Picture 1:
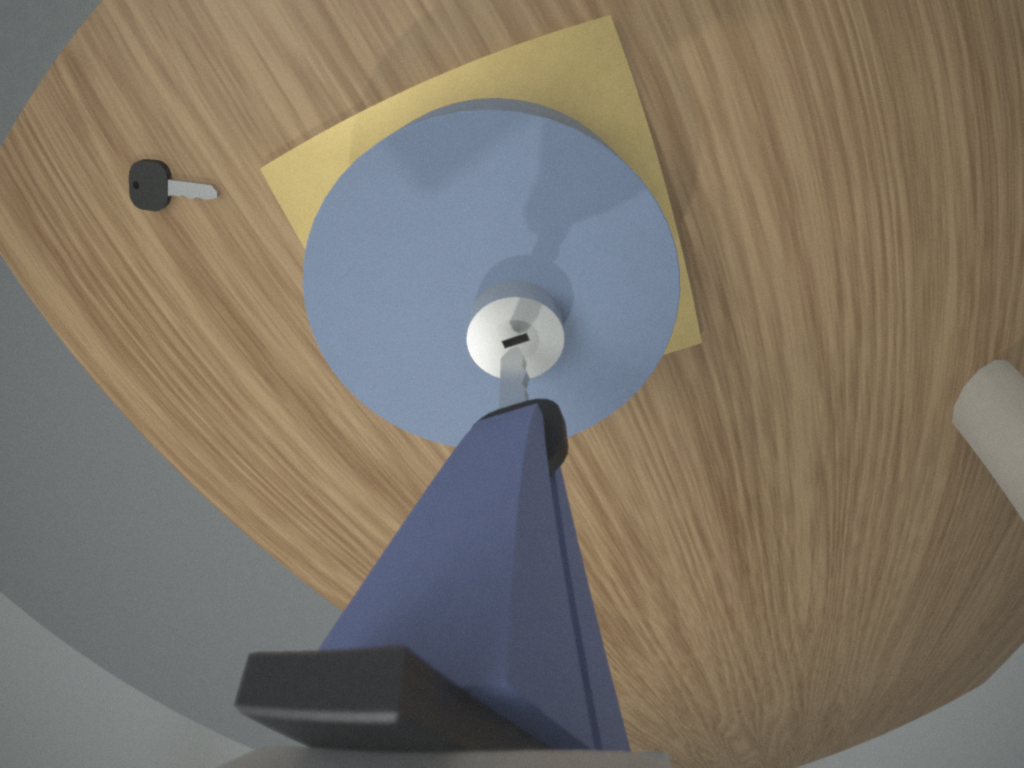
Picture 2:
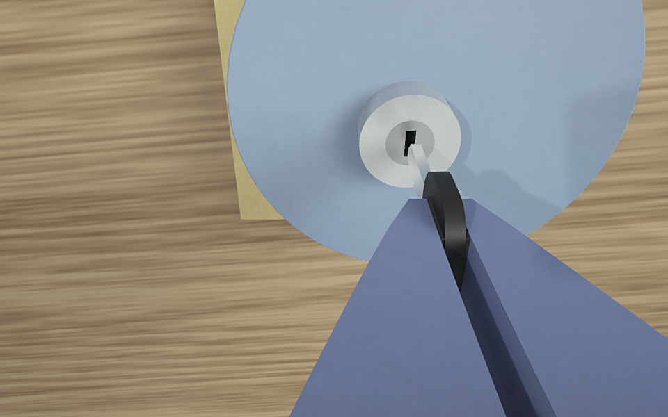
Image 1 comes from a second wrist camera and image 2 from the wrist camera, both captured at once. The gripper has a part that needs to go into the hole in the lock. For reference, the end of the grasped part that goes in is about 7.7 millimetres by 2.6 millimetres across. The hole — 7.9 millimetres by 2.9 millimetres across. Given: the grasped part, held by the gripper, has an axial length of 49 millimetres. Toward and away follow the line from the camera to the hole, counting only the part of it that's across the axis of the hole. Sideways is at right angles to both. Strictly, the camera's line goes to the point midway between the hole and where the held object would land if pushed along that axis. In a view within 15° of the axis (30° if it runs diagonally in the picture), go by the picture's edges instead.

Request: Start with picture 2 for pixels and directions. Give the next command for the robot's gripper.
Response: It's lined up and straight, so guide it straight in.
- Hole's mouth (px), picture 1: (515, 340)
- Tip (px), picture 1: (515, 351)
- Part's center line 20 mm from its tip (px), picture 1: (515, 394)
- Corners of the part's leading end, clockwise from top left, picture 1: (510, 348), (517, 346), (521, 353), (513, 356)
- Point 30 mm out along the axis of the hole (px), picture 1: (515, 405)
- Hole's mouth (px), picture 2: (409, 143)
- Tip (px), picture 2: (413, 152)
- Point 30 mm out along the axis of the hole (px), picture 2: (428, 200)
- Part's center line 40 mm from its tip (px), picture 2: (441, 241)
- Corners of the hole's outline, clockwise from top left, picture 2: (405, 130), (416, 130), (413, 156), (403, 156)
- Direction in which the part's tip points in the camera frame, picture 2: [0.00, -0.53, 0.85]
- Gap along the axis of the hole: 6 mm
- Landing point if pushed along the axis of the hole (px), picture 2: (410, 143)
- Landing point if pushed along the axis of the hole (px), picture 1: (515, 340)
